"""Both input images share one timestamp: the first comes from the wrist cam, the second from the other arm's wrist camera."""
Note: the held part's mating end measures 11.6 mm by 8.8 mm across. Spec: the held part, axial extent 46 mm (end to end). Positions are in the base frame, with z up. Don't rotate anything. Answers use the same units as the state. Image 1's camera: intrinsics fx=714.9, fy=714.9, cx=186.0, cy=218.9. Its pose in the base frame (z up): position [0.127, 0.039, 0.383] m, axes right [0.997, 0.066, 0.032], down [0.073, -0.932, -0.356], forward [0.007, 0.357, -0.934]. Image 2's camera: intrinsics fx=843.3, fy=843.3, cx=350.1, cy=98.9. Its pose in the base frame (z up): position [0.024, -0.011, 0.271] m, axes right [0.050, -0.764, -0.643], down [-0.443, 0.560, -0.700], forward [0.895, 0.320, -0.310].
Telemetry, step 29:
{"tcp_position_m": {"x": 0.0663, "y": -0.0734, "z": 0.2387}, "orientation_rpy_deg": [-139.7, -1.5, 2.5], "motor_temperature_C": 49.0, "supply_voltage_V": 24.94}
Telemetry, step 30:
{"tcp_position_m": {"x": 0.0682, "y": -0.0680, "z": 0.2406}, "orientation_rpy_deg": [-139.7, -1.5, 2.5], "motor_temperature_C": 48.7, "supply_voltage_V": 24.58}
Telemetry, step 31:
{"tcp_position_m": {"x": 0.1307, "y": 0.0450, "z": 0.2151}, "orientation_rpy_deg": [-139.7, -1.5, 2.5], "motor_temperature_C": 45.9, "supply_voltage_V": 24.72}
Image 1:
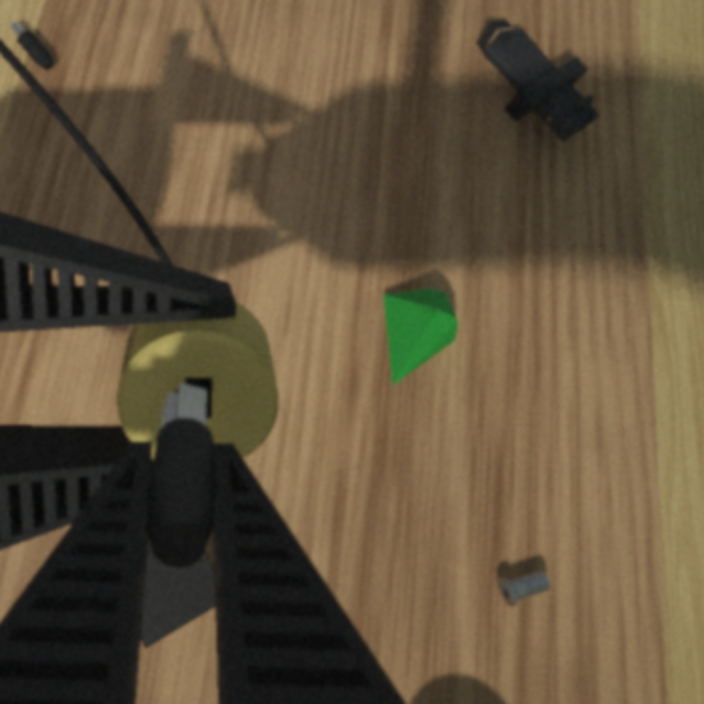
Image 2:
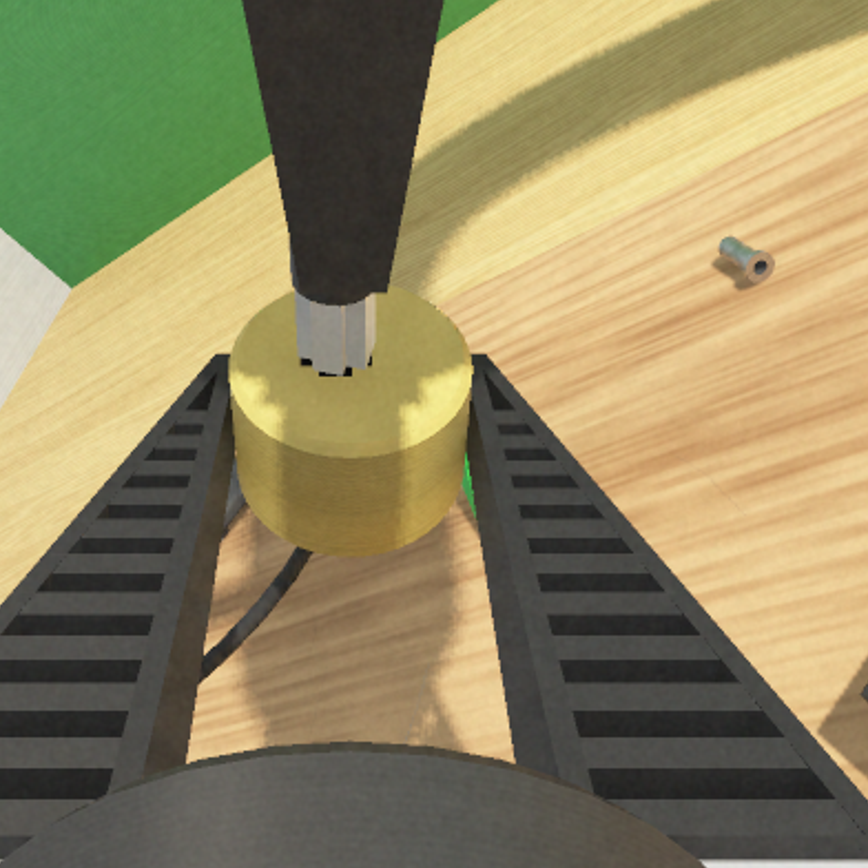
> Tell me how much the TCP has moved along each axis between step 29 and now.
{"x": 0.0644, "y": 0.1184, "z": -0.0236}

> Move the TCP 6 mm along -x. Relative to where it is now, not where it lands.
{"x": -0.0060, "y": 0.0000, "z": 0.0000}

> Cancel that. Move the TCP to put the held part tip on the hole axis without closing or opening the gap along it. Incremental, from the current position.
{"x": 0.0028, "y": 0.0003, "z": 0.0002}
